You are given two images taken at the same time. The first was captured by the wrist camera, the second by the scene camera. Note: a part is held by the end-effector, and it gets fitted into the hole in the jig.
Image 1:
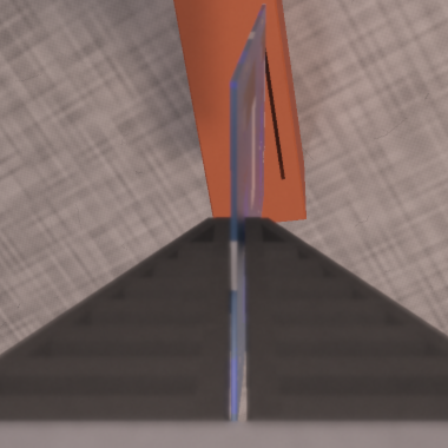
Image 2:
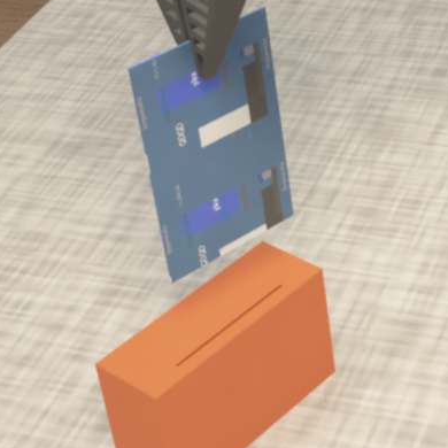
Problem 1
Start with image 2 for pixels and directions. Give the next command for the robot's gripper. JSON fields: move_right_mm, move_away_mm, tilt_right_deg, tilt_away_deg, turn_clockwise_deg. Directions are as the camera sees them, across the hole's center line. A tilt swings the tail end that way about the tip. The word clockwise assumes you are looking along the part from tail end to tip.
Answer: {"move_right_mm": -5.7, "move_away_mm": -4.9, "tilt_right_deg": 0, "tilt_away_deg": 0, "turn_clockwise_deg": -9}
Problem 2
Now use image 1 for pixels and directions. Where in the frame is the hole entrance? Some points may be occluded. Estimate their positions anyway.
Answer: (271, 100)
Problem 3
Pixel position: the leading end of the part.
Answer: (263, 103)
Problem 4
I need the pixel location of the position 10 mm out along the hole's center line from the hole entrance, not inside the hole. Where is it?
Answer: (270, 109)
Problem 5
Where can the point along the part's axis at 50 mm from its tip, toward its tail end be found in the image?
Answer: (250, 173)
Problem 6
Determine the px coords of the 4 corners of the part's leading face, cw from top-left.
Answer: (262, 8), (266, 8), (263, 190), (260, 190)
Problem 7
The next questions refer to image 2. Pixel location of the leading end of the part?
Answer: (233, 248)
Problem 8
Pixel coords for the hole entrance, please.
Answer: (230, 324)
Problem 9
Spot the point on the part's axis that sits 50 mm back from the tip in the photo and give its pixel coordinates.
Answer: (214, 129)
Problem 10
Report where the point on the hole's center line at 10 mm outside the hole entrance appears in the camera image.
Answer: (226, 302)
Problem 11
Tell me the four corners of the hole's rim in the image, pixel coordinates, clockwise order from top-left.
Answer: (176, 363), (278, 285), (281, 286), (179, 365)
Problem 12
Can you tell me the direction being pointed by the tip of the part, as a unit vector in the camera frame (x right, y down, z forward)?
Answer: [0.07, 0.84, 0.54]
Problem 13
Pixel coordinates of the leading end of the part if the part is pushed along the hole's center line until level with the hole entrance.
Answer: (244, 312)
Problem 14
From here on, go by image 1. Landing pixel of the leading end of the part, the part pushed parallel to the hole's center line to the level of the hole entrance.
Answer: (267, 78)
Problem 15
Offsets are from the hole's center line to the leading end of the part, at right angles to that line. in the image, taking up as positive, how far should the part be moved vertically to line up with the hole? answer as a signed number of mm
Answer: -7 mm
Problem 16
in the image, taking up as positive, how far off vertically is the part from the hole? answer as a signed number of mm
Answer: +7 mm
